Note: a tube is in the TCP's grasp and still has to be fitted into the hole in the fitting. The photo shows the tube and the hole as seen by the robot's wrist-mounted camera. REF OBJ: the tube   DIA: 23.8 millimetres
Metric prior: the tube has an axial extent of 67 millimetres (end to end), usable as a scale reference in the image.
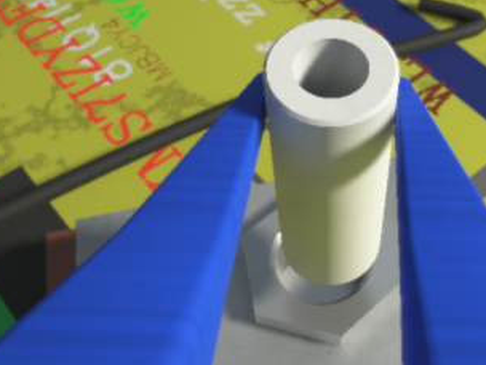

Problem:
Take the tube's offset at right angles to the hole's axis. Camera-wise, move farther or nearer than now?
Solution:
Farther

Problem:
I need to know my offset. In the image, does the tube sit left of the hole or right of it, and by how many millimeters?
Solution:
Right of it, 2.3 mm

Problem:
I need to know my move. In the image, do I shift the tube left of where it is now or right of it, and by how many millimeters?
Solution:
Left of it, 2.3 mm

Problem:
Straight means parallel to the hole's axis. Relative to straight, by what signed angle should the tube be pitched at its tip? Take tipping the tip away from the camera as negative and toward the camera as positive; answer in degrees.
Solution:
+5°

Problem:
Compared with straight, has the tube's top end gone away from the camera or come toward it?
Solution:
Toward

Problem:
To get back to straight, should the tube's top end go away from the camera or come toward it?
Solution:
Away
